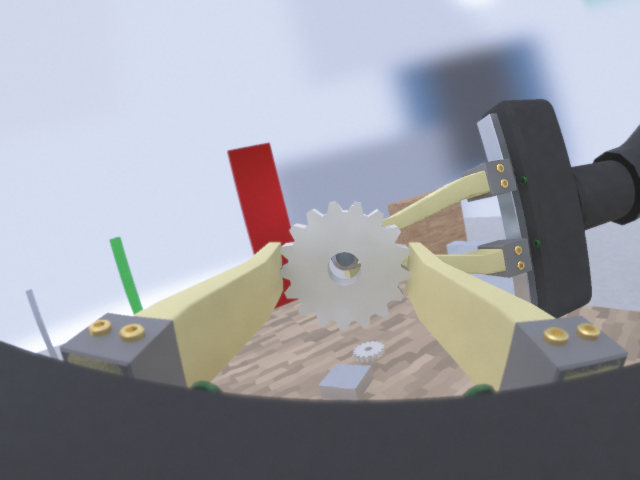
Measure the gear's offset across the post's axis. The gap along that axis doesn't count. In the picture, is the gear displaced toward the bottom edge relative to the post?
Yes
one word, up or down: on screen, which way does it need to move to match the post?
up
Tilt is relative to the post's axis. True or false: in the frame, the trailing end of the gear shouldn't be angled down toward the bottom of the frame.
True
